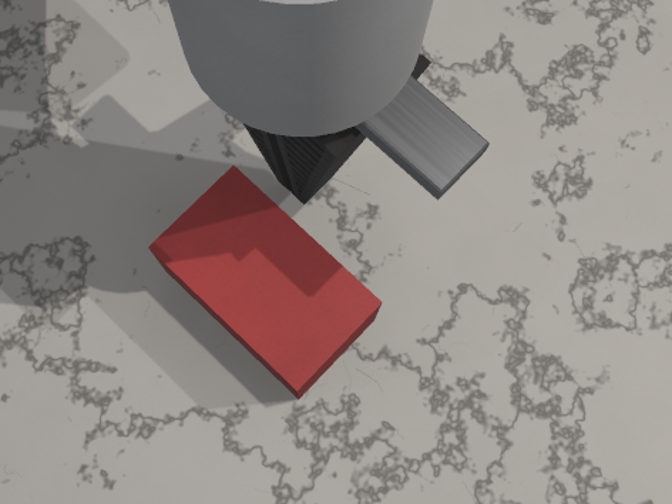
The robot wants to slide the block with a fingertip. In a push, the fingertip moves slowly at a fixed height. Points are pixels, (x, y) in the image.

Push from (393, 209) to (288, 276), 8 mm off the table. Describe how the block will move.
It slides along with almost no turn.
